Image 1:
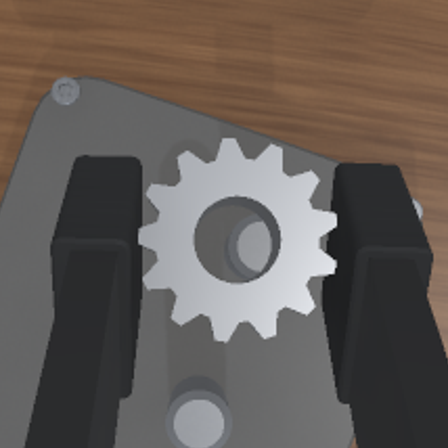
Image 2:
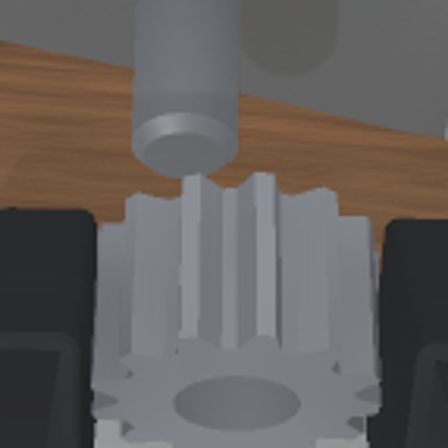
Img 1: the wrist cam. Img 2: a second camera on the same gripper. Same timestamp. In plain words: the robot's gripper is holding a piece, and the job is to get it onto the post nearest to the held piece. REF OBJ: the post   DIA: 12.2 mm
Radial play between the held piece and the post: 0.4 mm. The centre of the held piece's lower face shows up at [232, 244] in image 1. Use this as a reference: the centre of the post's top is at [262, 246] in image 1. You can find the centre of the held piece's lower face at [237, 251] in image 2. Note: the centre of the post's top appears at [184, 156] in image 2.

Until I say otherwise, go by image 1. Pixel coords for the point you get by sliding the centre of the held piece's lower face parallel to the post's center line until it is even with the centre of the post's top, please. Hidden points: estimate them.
[229, 247]
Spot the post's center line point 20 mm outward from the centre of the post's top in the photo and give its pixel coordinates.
[271, 242]
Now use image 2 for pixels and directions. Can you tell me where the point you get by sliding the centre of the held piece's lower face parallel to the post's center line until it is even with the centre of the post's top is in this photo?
[237, 156]
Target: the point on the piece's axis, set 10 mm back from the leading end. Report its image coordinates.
[237, 332]
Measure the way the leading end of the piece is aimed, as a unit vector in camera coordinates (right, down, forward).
[0.04, -0.89, 0.45]
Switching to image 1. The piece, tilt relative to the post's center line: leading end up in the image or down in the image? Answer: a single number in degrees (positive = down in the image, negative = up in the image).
0.0
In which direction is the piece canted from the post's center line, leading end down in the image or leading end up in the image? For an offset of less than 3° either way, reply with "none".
none
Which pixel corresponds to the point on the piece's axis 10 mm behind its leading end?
[235, 242]
